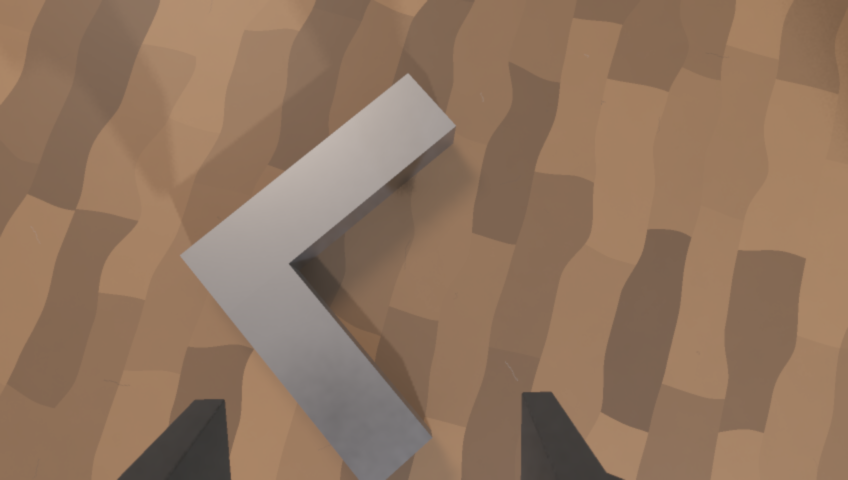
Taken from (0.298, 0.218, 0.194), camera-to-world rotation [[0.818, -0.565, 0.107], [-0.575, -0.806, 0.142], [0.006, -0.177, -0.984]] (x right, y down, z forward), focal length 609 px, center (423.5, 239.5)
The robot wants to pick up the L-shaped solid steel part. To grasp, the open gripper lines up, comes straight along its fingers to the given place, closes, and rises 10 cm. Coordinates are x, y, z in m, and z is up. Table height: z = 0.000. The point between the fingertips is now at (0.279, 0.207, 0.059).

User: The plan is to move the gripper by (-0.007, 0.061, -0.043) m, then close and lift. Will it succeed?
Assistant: No

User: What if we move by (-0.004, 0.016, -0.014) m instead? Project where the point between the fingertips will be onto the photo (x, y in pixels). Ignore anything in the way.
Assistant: (325, 386)
